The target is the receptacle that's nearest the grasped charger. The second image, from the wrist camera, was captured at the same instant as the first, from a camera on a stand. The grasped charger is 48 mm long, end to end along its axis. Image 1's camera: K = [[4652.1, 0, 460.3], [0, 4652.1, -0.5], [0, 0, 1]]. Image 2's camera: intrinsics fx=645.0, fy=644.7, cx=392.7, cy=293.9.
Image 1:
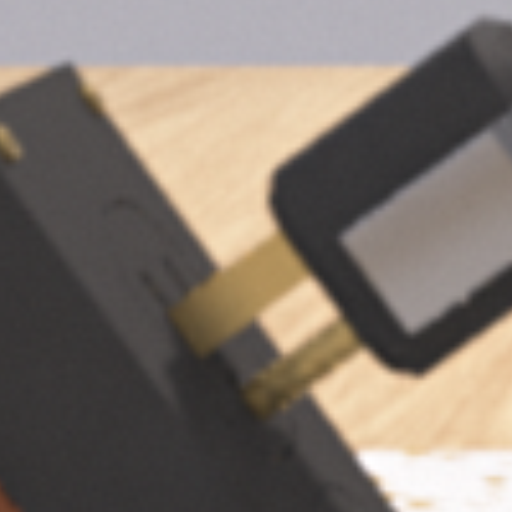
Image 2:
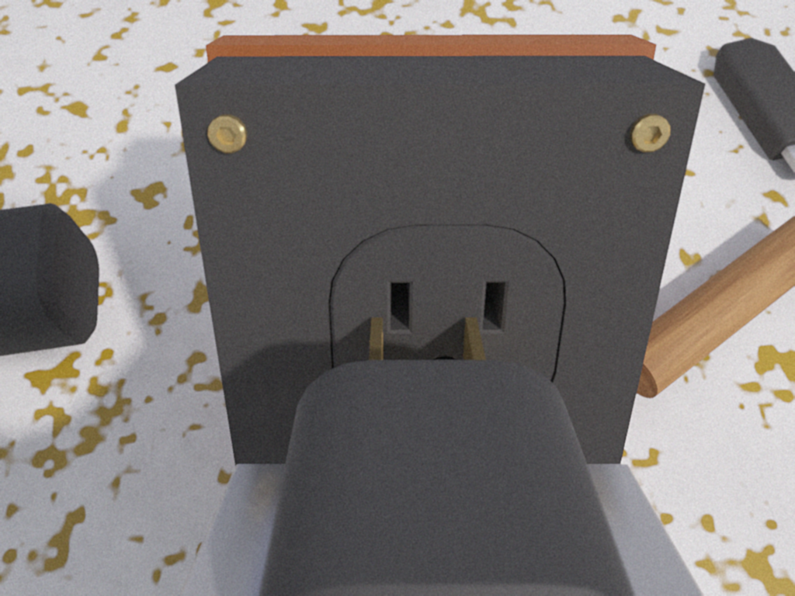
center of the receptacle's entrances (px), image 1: x=200, y=329
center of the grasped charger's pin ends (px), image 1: x=219, y=364
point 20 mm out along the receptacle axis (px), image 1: x=341, y=226
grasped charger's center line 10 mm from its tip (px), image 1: x=290, y=312
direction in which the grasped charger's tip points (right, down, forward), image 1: [-0.80, 0.58, 0.14]
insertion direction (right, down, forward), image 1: [-0.80, 0.58, 0.14]
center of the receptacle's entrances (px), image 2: x=445, y=339
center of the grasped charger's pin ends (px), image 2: x=422, y=366
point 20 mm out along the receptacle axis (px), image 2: x=458, y=437
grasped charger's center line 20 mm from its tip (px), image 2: x=429, y=467
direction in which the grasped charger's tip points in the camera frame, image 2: [0.00, -0.48, 0.88]
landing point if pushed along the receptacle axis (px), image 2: x=422, y=365
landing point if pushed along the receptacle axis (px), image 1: x=218, y=364
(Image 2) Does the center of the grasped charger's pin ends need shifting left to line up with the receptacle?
no
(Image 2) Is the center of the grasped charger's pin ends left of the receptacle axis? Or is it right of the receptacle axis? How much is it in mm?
4 mm left
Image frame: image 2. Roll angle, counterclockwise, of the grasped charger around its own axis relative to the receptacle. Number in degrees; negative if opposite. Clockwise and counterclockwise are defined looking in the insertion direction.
0
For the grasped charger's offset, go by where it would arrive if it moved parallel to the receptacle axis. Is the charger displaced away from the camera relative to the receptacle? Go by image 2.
Yes
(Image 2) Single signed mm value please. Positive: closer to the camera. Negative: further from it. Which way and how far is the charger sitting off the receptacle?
-4
